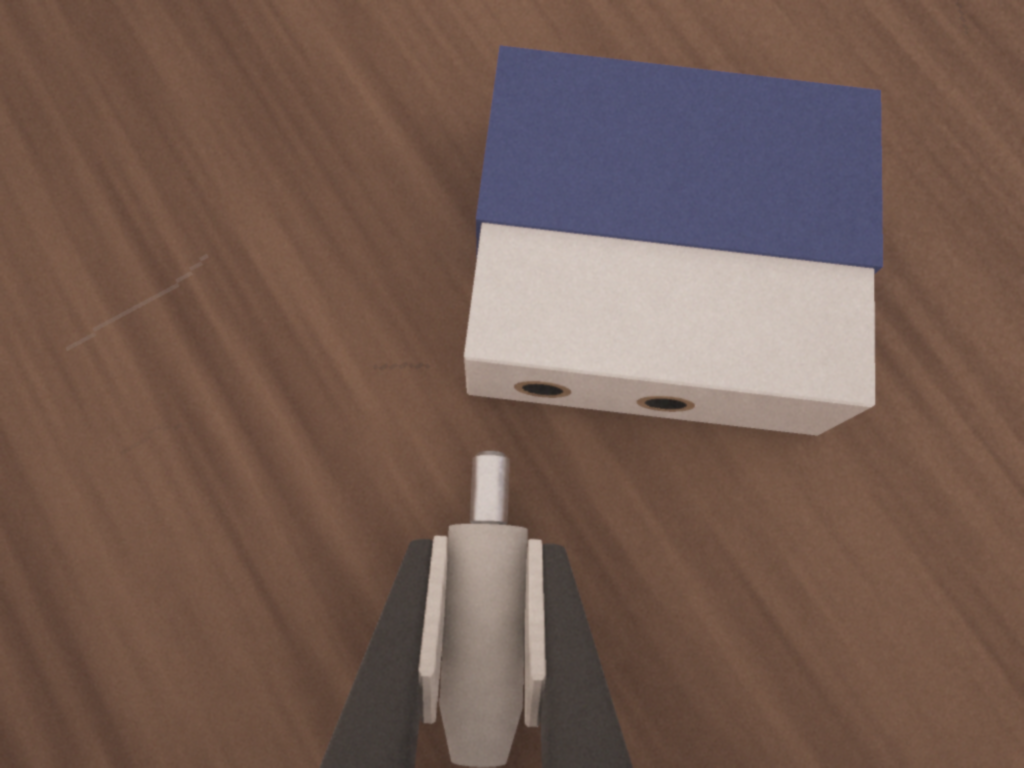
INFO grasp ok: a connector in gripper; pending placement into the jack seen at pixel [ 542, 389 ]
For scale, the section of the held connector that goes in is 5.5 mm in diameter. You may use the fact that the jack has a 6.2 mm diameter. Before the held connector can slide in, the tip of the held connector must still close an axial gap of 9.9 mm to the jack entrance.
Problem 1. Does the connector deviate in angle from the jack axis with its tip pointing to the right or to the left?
Left
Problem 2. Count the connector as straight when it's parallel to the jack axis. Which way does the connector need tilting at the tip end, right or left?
Right
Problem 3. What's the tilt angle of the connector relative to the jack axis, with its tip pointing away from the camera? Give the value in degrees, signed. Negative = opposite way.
0
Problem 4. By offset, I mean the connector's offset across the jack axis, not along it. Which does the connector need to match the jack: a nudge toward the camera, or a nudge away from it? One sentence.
It needs a nudge toward the camera.
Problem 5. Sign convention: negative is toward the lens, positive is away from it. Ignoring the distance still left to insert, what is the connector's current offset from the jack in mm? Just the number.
2.7
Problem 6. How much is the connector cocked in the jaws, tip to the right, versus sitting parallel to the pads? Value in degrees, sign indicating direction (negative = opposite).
0
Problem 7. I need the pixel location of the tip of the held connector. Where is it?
[491, 453]
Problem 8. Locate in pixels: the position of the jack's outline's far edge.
[541, 394]
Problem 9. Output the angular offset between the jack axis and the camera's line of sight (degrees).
75
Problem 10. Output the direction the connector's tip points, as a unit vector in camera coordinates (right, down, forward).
[0.03, -0.96, 0.27]
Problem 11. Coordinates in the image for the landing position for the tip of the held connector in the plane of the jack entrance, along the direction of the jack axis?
[499, 389]
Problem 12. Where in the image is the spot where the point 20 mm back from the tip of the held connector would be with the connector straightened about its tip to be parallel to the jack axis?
[474, 591]
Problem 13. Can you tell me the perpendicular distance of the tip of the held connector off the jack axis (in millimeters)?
7.0
